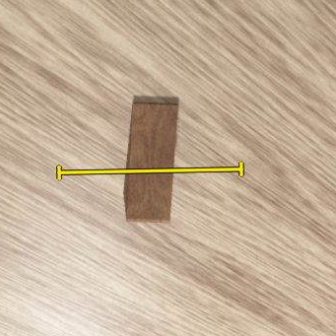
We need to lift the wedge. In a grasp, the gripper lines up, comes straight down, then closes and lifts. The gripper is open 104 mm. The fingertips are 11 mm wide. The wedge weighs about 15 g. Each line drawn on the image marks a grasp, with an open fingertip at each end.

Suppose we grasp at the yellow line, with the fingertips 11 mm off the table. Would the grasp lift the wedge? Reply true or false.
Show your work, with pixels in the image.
Open fingertips: (59, 172) and (241, 169)
Way in: clear.
The fingers overlap it by 12 mm from their tips.
Width at the pads: 24 mm
Once gripped, the pads press on it head-on.
Weight: about 15 g
Center of mass: (148, 172), 1 mm horizontally from the middle of where it's gripped
The pads can hold that.
Answer: true
